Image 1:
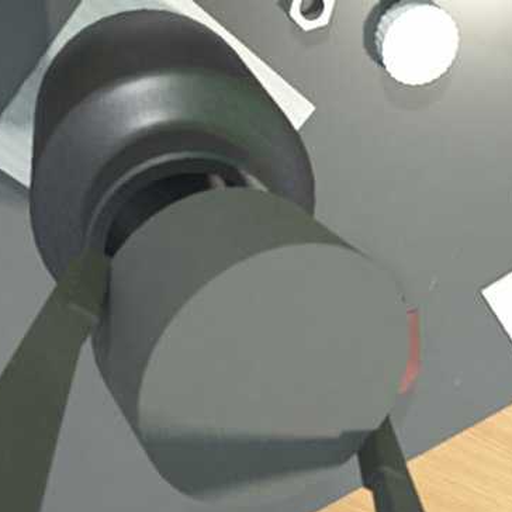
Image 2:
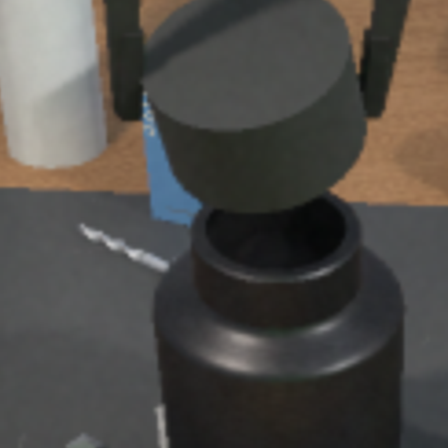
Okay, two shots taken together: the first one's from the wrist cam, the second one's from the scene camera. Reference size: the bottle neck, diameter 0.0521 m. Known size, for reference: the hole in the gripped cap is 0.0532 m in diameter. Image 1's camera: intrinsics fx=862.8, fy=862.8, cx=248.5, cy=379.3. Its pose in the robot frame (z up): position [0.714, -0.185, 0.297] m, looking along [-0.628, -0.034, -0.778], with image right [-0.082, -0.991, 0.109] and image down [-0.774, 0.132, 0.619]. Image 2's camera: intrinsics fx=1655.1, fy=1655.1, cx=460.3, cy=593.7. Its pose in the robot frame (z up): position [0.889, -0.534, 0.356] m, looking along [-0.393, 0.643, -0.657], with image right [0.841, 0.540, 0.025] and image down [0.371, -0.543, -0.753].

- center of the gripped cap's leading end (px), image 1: (218, 314)
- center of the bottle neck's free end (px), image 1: (190, 255)
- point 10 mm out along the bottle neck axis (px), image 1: (195, 272)
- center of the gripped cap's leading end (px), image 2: (267, 139)
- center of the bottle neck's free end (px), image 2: (276, 227)
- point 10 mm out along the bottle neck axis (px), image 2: (275, 199)
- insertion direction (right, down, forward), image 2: [-0.05, 0.67, 0.74]
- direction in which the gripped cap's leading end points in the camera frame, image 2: [0.10, 0.51, 0.85]
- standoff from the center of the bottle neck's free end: 31.5 mm
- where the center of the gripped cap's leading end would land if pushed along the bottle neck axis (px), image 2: (271, 230)
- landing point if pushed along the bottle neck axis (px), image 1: (198, 255)
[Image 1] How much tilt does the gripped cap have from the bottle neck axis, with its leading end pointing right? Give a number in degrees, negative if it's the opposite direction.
-13
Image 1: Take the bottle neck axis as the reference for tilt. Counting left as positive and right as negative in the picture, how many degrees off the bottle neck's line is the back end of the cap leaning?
-13°
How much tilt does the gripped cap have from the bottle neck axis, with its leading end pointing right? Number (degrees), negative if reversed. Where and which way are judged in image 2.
9
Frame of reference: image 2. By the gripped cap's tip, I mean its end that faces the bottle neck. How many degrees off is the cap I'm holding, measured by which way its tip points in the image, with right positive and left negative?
9°
